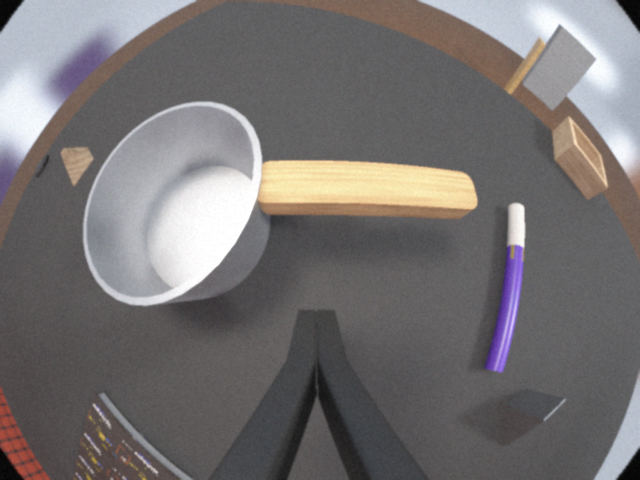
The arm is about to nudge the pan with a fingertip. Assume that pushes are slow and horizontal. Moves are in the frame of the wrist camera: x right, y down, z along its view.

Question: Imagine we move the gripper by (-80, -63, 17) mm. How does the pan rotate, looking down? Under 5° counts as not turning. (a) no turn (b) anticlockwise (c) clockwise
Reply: a
